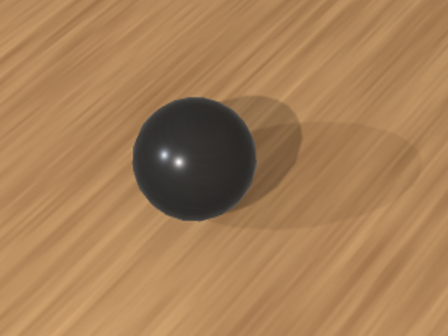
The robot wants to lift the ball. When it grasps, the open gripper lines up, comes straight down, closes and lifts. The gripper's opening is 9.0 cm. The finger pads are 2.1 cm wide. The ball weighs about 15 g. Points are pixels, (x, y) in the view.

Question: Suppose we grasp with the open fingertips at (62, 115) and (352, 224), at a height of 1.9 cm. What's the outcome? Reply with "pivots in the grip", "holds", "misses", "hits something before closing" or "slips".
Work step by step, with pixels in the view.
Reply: Way in: clear.
The fingers overlap it by 1.7 cm from their tips.
Width at the pads: 3.5 cm
Once gripped, the pads press on it about 10° from head-on.
Weight: about 15 g
Center of mass: (193, 159), 0.3 cm horizontally from the middle of where it's gripped
The pads can hold that.
Answer: holds
